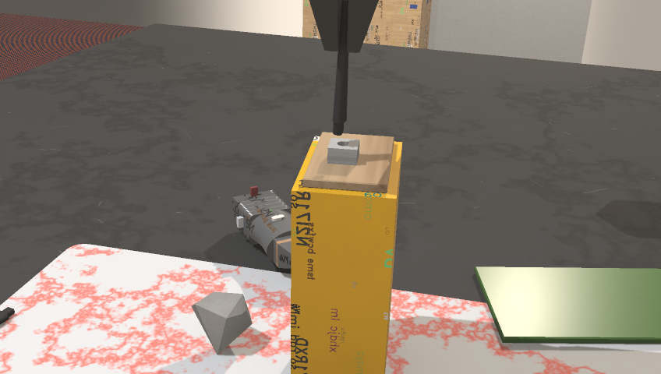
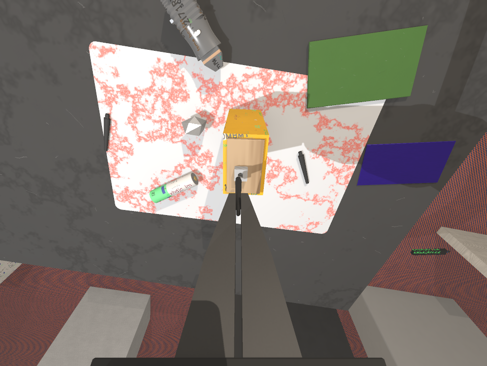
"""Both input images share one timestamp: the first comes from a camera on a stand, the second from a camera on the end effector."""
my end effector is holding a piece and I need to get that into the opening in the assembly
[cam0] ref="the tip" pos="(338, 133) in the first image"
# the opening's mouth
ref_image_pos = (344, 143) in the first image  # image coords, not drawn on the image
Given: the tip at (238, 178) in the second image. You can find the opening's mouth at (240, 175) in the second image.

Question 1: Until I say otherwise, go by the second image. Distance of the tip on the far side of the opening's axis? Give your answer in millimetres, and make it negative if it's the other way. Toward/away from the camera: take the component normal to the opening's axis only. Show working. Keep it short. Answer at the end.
The second image: tip at (238, 178), opening at (240, 175)
The first image: tip at (338, 133), opening at (344, 143)
Let g be the gap along the axis, d the offset away from the second image's camera, and s the offset to the right in the second image
s ≈ -1.9 mm
In the second image it looks 2.7 mm out along the axis: 0.46 g + 0.89 d + 0.01 s = 2.7
In the first image it looks 3.5 mm out along the axis: 0.94 g - 0.35 d - 0.03 s = 3.5
Solving: g = 4.0 mm, d = 1.0 mm
=> +1.0
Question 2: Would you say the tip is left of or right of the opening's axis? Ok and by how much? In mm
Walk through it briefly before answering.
Tip at (238, 178), opening at (240, 175)
Gap along the axis ≈ 4.0 mm
Pushed straight in, it lands at (238, 176)
Its miss has a component of 2.4 px left
Scale that way ≈ 1.25 px/mm
Offset = 2.4 / 1.25 = 1.9 mm
=> Left, 1.9 mm
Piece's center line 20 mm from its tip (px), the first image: (341, 78)
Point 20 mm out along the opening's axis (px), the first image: (345, 89)
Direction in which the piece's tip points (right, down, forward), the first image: [-0.05, 0.92, 0.38]
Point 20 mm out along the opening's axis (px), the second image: (240, 188)
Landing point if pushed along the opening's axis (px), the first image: (338, 144)
